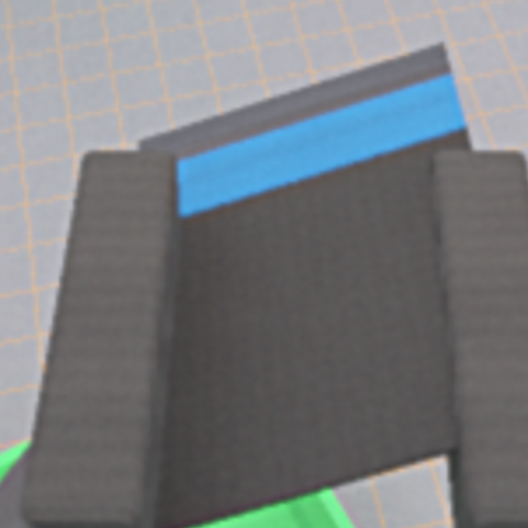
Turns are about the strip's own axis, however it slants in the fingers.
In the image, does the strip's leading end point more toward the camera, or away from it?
away
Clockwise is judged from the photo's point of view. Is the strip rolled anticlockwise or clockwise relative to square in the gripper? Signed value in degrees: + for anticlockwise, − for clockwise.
+18.8
